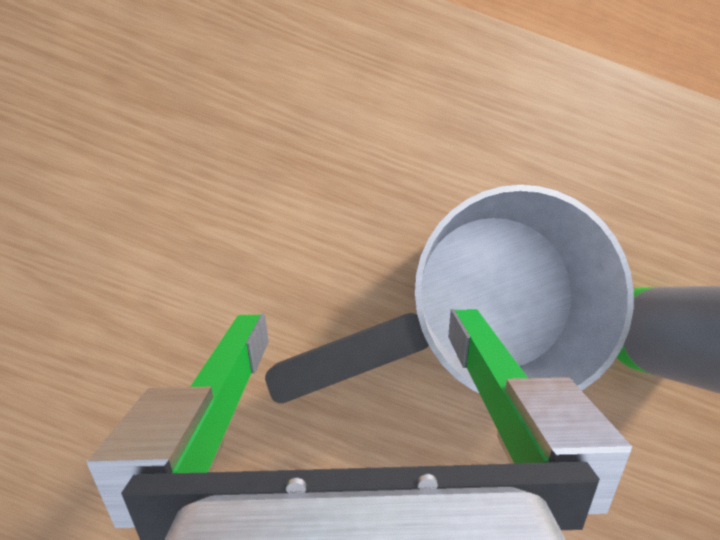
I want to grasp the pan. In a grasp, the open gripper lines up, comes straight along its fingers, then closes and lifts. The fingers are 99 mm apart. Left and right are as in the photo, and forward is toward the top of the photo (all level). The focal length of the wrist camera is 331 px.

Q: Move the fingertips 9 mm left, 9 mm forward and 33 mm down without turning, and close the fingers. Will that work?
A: No

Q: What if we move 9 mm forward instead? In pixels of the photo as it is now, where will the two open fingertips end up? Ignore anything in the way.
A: (267, 310) and (448, 306)

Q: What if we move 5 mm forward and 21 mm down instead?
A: (276, 315) and (439, 311)

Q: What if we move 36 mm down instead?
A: (282, 321) and (433, 317)

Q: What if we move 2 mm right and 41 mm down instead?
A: (287, 321) and (435, 317)
